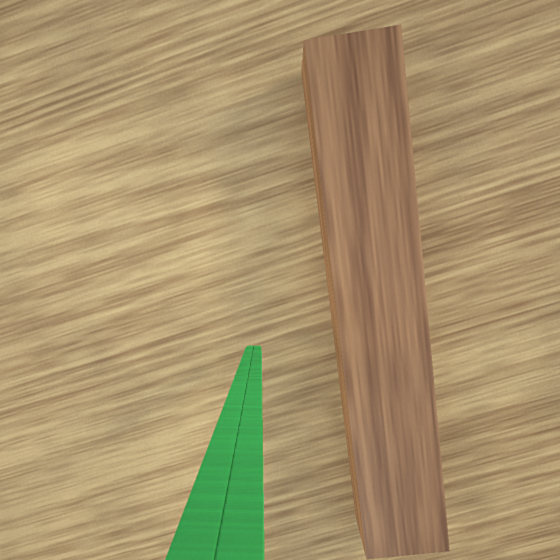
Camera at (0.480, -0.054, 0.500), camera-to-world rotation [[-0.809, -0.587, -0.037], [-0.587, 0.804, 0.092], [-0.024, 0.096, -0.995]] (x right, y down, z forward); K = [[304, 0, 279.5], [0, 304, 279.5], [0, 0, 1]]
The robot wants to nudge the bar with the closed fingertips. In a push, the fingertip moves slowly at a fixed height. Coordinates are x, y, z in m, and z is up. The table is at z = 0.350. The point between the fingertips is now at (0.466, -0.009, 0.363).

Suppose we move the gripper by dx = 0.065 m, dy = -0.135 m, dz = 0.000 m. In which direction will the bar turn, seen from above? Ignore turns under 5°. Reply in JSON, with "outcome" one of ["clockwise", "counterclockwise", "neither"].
{"outcome": "neither"}
